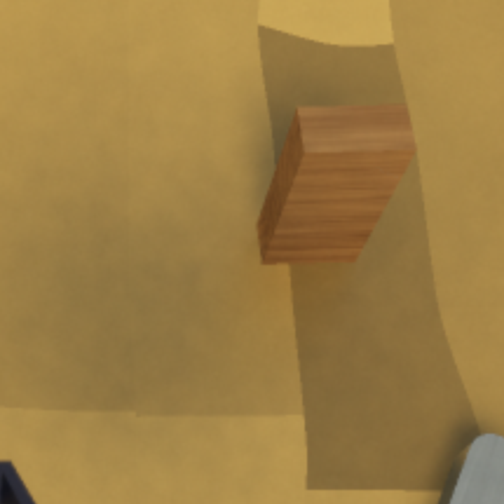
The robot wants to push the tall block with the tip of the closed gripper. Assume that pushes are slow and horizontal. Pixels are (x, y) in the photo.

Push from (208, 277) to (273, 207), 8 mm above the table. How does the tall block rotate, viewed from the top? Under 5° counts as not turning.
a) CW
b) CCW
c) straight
a
